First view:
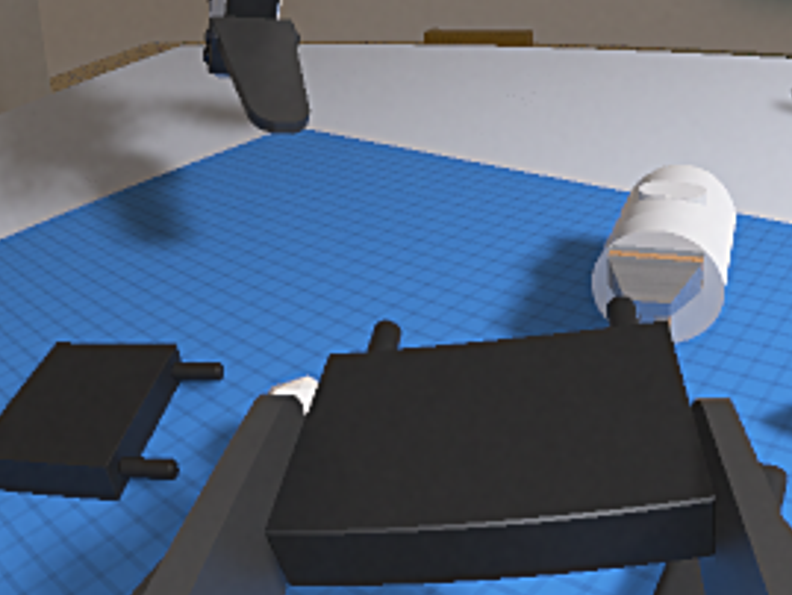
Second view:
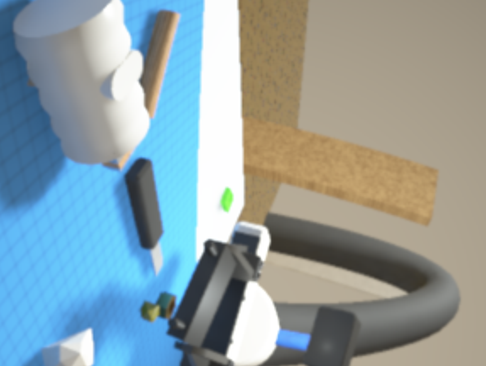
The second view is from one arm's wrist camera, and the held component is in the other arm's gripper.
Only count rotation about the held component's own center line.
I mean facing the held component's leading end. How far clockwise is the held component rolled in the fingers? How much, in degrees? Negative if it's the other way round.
+7.2
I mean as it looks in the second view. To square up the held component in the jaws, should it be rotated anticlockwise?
Yes
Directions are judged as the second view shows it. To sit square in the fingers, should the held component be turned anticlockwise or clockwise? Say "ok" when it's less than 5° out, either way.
Anticlockwise
